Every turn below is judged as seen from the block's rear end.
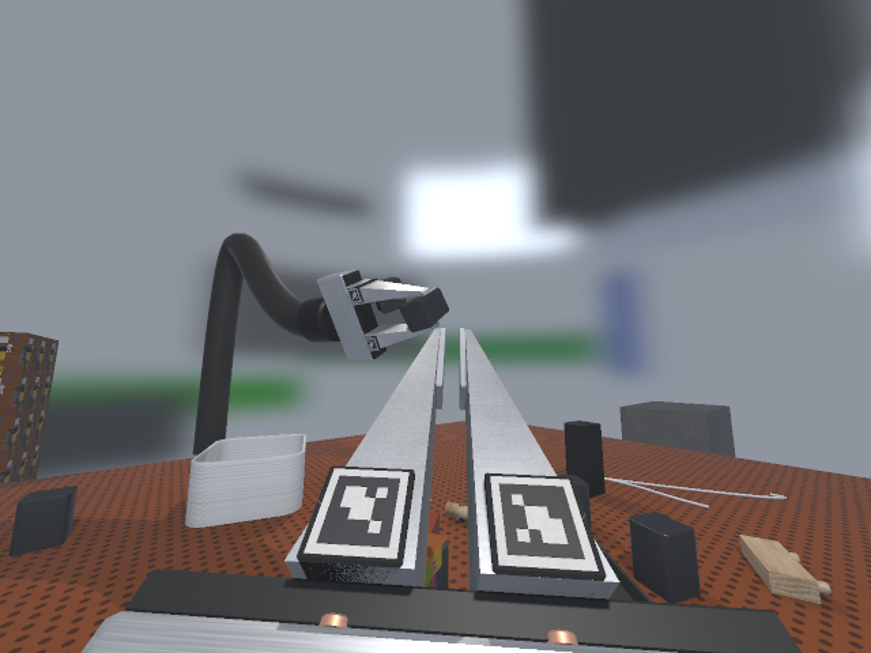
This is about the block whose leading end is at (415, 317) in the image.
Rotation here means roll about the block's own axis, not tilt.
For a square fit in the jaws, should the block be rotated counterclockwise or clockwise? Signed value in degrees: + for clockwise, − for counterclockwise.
-10
